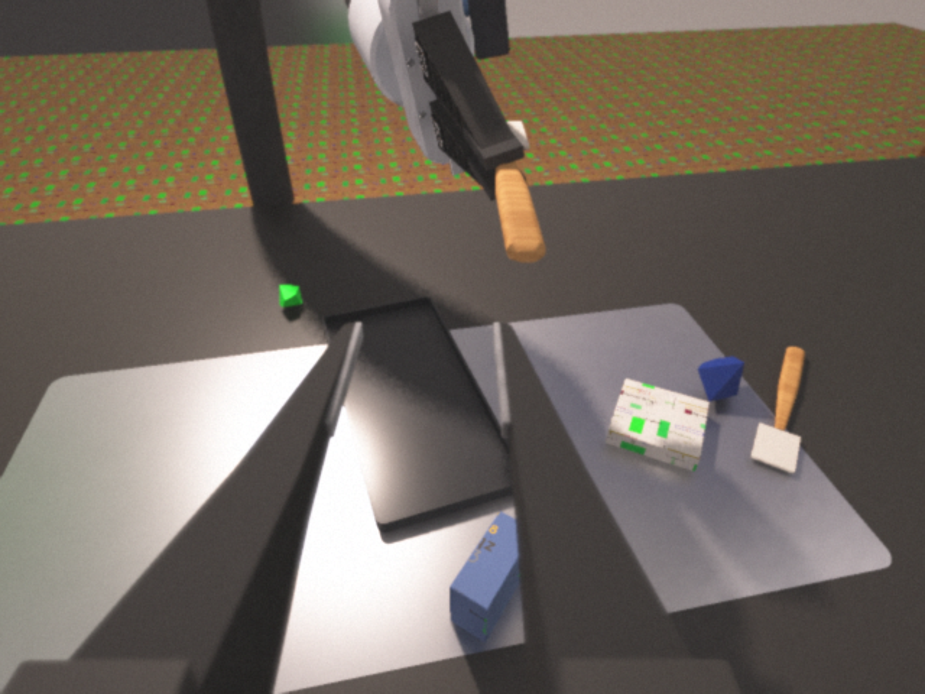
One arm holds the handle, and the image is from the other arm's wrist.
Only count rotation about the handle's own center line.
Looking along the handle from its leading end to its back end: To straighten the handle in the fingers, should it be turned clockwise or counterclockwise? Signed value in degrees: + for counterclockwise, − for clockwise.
11
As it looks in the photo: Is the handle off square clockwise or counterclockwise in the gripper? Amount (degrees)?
11° clockwise
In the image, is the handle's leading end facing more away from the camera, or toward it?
toward
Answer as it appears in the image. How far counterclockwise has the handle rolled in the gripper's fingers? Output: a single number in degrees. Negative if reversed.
-11
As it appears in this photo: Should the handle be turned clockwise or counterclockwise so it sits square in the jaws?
counterclockwise
